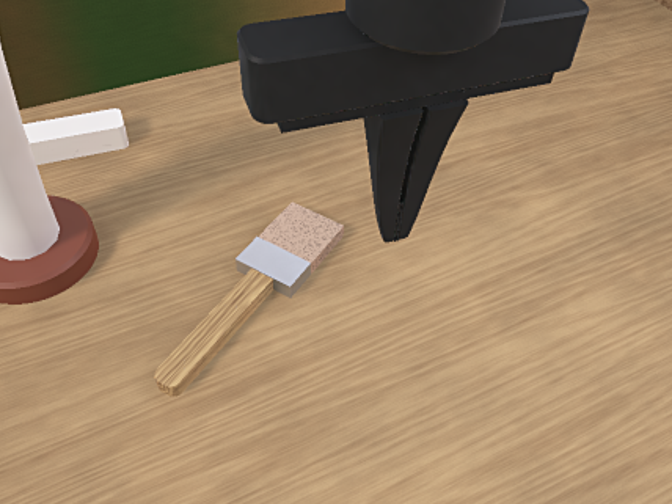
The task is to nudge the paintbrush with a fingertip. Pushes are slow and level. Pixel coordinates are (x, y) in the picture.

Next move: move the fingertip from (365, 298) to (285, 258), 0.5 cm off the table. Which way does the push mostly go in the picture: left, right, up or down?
left

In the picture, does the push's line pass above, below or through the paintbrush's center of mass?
Above it

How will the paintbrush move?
It slides, and turns counterclockwise by about 15° (seen from above).
